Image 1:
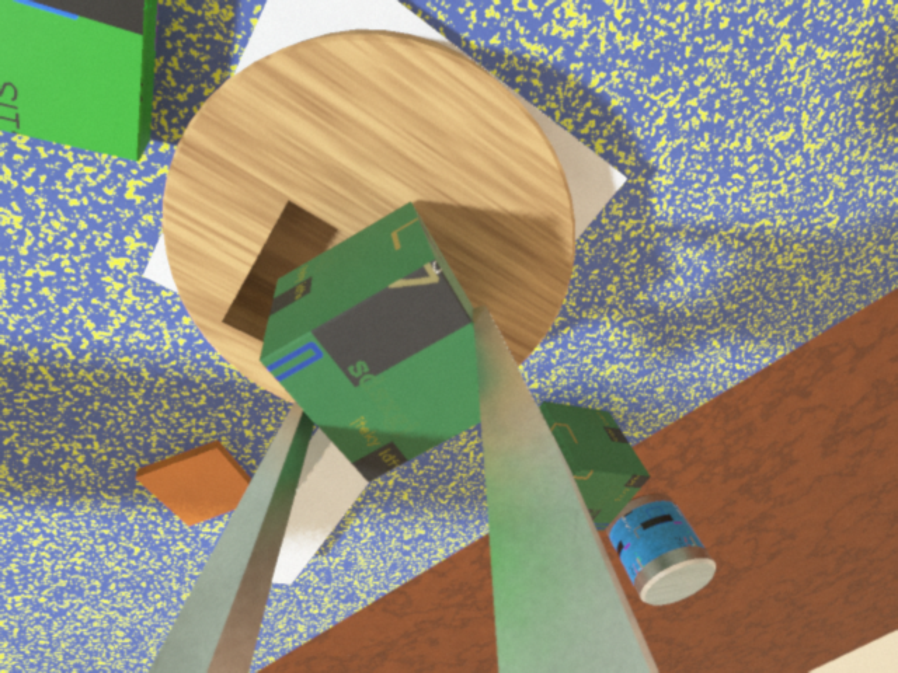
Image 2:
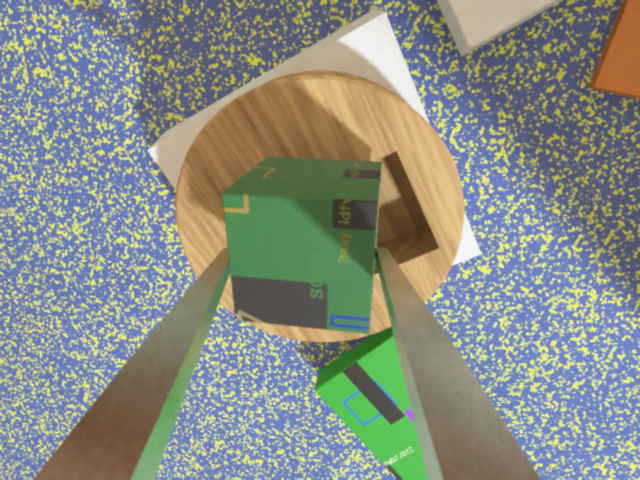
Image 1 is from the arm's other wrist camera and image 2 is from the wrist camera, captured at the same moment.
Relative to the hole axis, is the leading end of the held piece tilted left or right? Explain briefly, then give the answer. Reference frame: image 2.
Leading end at (323, 213)
30 mm back along its center line: (309, 243)
If it were straight, that would be at (319, 245)
The difference has a component of 9.9 px left
At about 2.87 px/mm, that's 9.9 / 2.87 = 3.4 mm
Its tail end leans asin(3.4 / 30) = 7° that way, so its leading end points right
Answer: Right
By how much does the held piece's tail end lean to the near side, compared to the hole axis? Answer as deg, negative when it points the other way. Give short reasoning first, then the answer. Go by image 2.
Leading end at (323, 213)
30 mm back along its center line: (309, 243)
If it were straight, that would be at (319, 245)
The difference has a component of 2.2 px to the near side
At about 2.57 px/mm, that's 2.2 / 2.57 = 0.9 mm
Its tail end leans asin(0.9 / 30) = 2° that way, so its leading end points to the far side
Answer: 2
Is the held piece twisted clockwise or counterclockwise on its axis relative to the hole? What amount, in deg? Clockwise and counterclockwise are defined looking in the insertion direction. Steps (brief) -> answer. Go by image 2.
Across its leading end, its midline runs from (271, 210) to (377, 216)
Matched to the hole, that would run from (278, 232) to (372, 192)
So it's rolled about 28° clockwise
Answer: 28° clockwise
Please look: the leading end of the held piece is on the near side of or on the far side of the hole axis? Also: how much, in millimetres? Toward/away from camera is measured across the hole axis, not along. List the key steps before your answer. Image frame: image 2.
Image 2: leading end at (323, 213), hole at (366, 225)
Image 1: leading end at (384, 299), hole at (323, 302)
Let g be the gap along the axis, d the offset away from image 2's camera, and s the offset to the right in image 2
s ≈ -18.1 mm
In image 2 it looks -7.6 mm out along the axis: 0.41 g + 0.9 d + 0.12 s = -7.6
In image 1 it looks -6.0 mm out along the axis: 0.48 g - 0.55 d + 0.68 s = -6.0
Solving: g = 4.1 mm, d = -7.9 mm
Answer: 7.9 mm to the near side
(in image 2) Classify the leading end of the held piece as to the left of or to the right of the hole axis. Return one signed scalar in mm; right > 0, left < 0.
-18.1
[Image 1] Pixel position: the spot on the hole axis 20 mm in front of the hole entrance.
(314, 333)
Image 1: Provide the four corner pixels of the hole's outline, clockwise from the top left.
(288, 199), (427, 281), (352, 386), (221, 321)
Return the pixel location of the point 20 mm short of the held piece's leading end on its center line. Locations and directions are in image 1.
(389, 329)
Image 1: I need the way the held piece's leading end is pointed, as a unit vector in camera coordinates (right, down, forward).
[-0.17, -0.48, 0.86]
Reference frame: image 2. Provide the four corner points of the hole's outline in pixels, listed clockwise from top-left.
(290, 202), (396, 150), (439, 248), (341, 288)
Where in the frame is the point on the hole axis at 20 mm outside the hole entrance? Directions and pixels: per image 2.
(369, 246)
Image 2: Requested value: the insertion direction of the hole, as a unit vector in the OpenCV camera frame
[0.05, -0.44, 0.90]
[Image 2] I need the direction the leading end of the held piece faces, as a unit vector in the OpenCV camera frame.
[0.16, -0.41, 0.90]
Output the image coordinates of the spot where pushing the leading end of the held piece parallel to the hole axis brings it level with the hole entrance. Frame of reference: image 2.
(323, 209)
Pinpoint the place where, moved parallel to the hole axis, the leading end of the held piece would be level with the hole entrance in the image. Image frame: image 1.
(384, 293)
